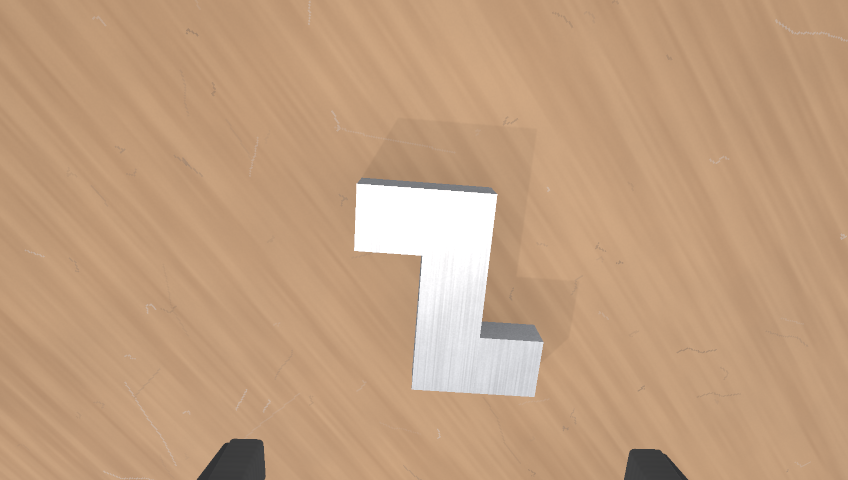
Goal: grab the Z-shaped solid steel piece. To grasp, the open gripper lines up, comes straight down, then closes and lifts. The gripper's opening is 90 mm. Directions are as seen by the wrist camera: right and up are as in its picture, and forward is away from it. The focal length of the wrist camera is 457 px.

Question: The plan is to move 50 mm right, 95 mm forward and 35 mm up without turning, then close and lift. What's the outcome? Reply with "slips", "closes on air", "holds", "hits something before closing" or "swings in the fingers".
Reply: hits something before closing

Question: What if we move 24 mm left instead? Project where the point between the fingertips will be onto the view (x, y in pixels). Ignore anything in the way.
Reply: (350, 464)

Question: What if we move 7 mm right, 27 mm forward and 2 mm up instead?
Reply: (465, 413)

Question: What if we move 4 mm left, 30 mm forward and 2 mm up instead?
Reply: (429, 411)

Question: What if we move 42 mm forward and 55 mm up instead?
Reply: (440, 240)

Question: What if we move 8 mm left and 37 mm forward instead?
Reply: (417, 408)
